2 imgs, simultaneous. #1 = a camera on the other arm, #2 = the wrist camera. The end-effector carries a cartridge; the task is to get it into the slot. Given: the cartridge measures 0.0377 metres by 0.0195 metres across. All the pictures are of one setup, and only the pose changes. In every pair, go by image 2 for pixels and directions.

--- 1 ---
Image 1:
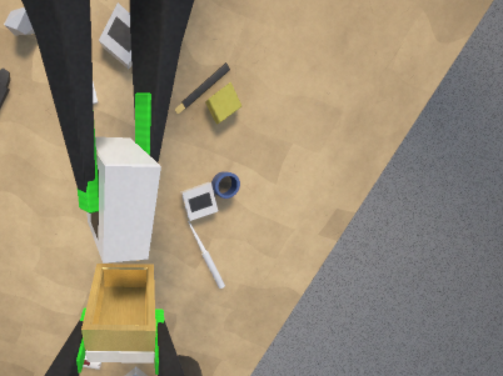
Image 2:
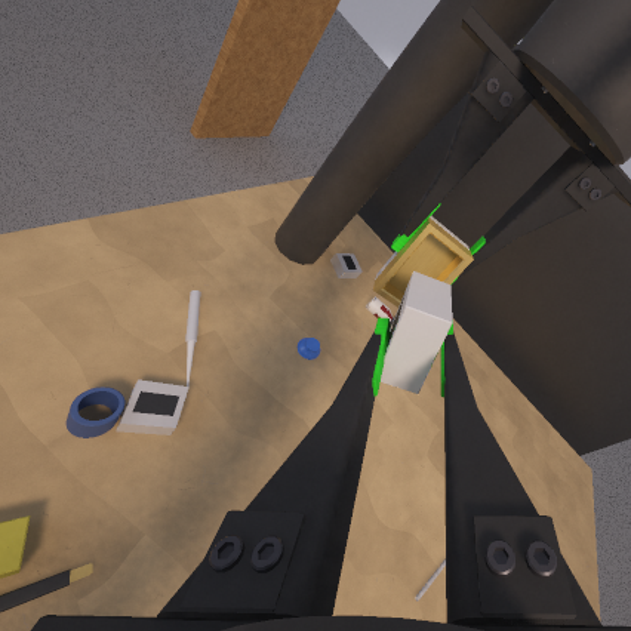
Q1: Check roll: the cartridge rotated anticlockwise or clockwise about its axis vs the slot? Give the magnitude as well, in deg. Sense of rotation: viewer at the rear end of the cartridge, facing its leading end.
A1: 18 degrees anticlockwise
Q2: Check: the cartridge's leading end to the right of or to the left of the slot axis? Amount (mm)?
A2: 2.9 mm left
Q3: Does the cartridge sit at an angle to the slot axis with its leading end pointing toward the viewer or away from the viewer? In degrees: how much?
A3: 3 degrees away
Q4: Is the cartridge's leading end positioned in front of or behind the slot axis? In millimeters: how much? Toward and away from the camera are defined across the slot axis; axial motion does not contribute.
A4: 7.7 mm behind

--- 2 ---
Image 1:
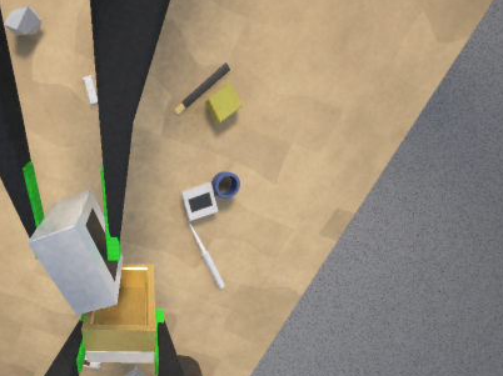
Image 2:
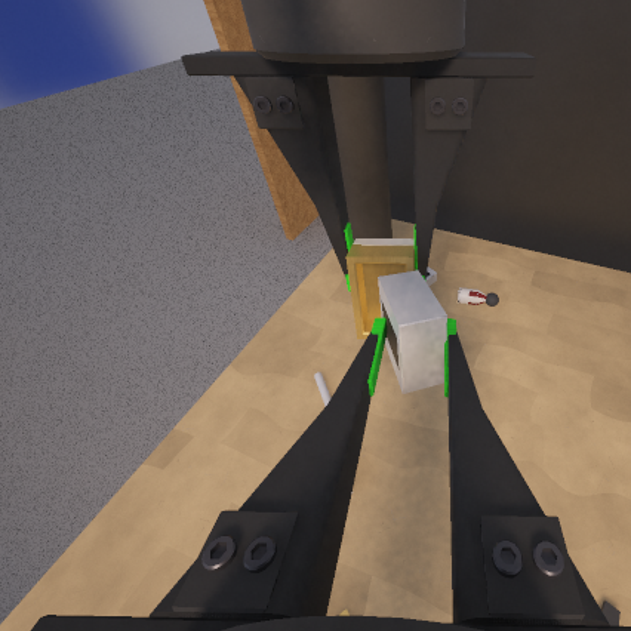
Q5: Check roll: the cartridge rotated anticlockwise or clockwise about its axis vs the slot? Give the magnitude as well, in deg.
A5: 0 degrees
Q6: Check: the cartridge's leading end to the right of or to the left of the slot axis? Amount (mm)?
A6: 8.8 mm right
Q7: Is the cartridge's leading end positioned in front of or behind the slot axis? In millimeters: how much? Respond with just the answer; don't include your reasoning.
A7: 3.6 mm in front

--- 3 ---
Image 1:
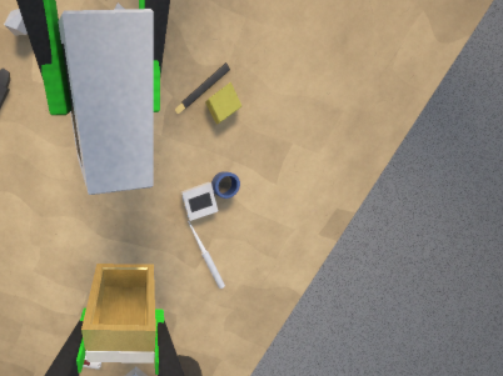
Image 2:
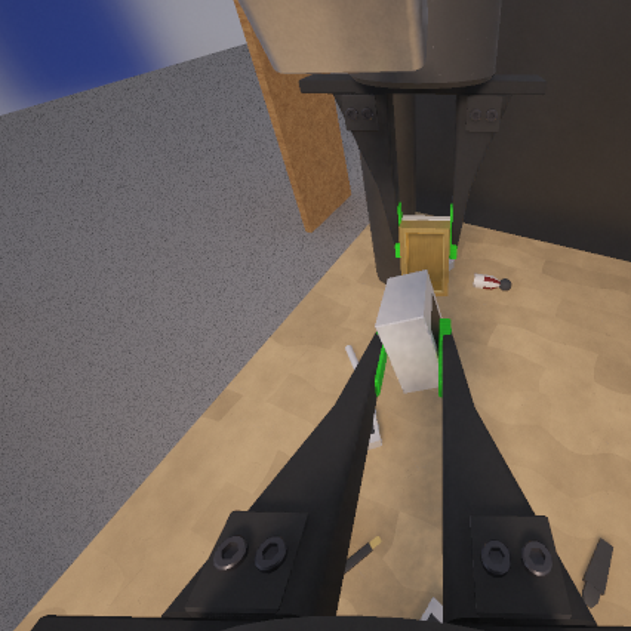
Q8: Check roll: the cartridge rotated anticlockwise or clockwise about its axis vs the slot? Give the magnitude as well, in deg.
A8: 15 degrees anticlockwise
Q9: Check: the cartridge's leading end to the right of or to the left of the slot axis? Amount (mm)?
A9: 0.2 mm right
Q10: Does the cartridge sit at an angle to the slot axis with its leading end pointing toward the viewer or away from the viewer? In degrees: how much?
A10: 1 degree away
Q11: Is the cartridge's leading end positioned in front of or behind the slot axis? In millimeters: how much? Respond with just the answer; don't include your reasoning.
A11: 8.1 mm in front
